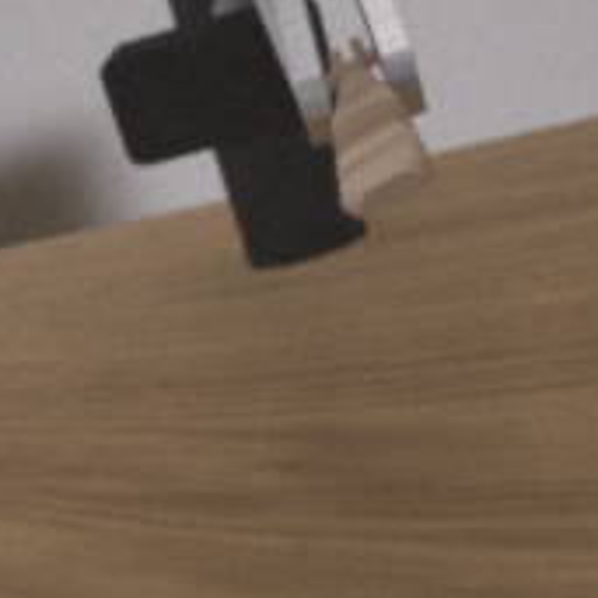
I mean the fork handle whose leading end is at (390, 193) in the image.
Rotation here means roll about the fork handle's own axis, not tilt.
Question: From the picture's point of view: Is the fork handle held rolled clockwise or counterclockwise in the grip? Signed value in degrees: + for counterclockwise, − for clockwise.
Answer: +15.0

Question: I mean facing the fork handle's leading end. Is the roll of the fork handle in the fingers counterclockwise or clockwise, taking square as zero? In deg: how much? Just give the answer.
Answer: 15.0° counterclockwise

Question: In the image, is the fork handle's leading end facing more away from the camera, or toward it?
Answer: Toward

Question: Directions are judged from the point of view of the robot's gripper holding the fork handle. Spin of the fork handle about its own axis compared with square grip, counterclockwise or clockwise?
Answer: Clockwise
